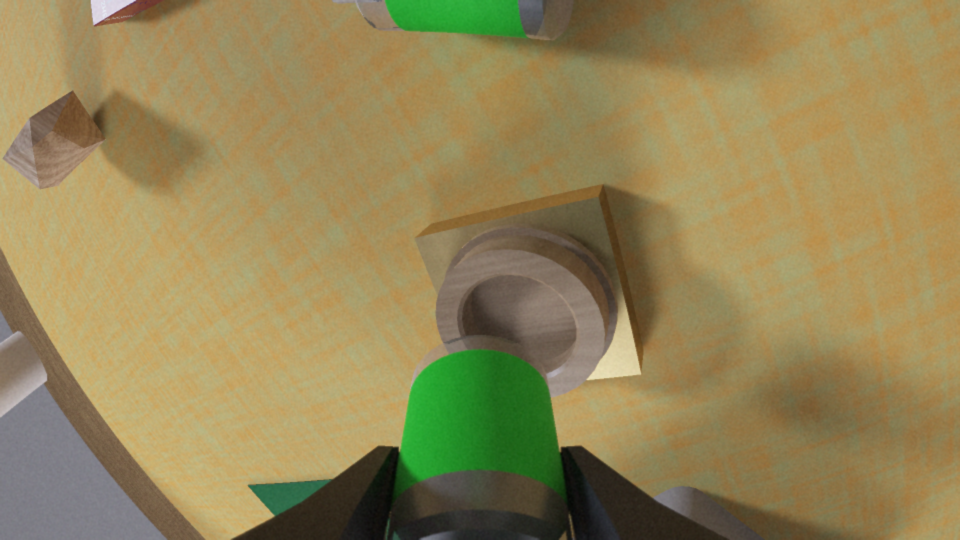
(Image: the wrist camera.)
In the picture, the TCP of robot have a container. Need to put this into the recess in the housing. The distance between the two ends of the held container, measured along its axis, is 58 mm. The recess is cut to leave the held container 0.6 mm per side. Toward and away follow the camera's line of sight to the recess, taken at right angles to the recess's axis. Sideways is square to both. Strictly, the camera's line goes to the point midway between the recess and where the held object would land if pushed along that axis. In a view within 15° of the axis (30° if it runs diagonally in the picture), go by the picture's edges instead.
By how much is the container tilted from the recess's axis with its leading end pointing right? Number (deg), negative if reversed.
-18
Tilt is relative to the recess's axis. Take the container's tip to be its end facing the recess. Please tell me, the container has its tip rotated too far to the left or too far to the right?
Too far to the left.
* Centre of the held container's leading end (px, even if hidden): [479, 384]
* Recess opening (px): [516, 330]
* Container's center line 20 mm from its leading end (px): [479, 452]
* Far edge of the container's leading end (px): [461, 423]
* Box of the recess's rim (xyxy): [460, 276, 575, 378]
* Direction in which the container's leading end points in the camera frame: [0.00, -0.46, 0.89]
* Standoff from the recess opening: 2.35 cm
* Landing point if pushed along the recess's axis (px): [510, 328]
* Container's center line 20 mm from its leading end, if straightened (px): [445, 447]
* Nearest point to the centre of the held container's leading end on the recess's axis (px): [487, 387]
